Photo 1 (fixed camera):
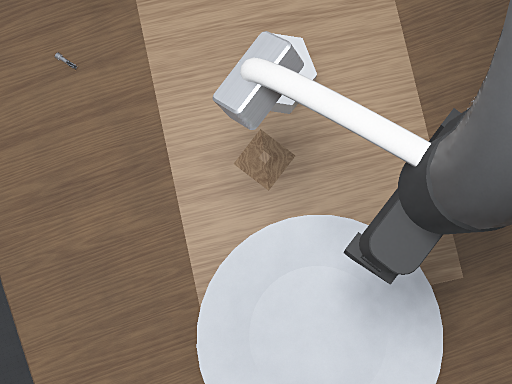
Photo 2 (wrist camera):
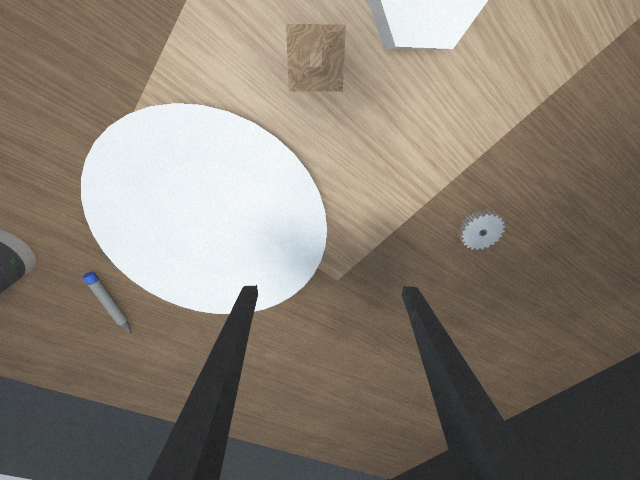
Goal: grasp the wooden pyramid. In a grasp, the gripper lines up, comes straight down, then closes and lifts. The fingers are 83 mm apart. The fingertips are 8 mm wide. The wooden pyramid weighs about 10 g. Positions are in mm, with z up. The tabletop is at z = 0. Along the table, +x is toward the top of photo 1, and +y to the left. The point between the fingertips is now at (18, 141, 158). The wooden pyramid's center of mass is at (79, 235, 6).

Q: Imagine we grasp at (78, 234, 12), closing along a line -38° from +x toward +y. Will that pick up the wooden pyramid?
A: No
